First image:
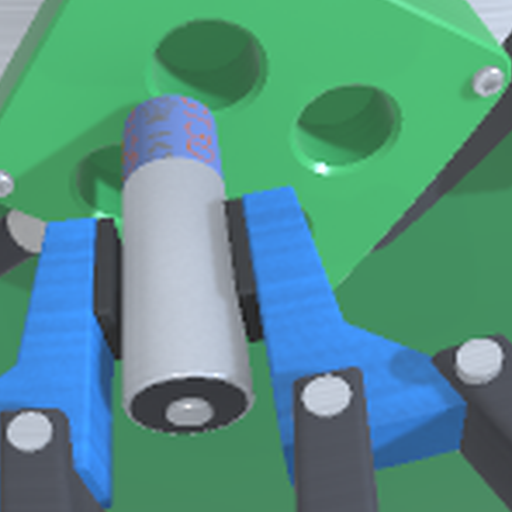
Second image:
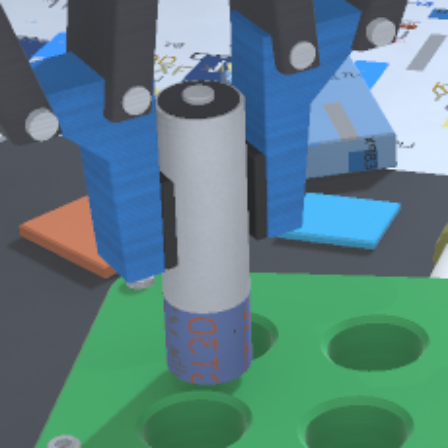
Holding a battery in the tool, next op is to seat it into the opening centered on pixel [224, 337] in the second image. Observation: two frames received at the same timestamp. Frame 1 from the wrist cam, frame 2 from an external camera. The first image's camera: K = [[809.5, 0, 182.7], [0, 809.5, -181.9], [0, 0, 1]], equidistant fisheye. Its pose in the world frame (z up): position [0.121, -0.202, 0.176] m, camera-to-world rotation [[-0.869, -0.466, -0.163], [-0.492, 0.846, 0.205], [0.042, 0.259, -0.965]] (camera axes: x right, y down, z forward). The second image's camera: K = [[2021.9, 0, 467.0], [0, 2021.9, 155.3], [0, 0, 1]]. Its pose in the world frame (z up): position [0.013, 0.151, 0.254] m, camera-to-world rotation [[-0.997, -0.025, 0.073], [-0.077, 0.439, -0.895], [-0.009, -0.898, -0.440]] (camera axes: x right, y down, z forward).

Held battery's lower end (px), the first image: (169, 129)
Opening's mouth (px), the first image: (206, 71)
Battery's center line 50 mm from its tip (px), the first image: (189, 407)
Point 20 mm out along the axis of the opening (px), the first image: (216, 153)
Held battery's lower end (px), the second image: (209, 362)
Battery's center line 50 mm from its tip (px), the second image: (198, 98)
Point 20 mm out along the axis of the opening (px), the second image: (216, 236)
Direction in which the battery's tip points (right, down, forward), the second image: [-0.03, 0.88, 0.48]
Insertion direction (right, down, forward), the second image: [0.01, 0.90, 0.44]
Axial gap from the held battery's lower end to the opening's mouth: 1.8 mm
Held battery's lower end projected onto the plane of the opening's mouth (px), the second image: (210, 371)
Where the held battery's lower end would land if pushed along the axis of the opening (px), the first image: (169, 122)

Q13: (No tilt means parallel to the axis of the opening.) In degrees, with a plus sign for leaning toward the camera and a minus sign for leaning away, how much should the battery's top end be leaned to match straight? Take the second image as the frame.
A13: -3°

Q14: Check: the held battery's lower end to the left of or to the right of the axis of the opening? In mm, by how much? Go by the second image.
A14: Left, 2.8 mm

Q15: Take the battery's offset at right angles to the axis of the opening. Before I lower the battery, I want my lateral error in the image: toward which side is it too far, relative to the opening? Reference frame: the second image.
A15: The left.

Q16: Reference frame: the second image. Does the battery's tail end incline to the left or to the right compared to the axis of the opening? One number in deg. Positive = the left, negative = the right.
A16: -2

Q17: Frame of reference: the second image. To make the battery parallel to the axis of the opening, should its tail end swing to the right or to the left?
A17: Left

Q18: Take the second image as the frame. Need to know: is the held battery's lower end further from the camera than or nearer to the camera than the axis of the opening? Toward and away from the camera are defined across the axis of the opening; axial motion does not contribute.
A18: Nearer

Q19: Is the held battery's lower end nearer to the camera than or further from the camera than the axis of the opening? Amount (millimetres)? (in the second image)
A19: Nearer, 10.7 mm

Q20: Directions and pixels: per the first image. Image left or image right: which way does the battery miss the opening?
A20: Image left
